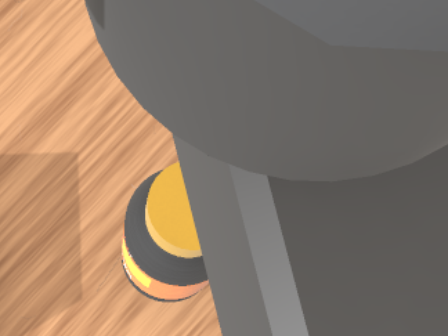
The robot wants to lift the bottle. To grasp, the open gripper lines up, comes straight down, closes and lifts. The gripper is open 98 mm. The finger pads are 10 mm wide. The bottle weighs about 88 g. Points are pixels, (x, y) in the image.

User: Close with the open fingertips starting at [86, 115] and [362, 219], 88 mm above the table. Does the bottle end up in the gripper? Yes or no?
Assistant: No
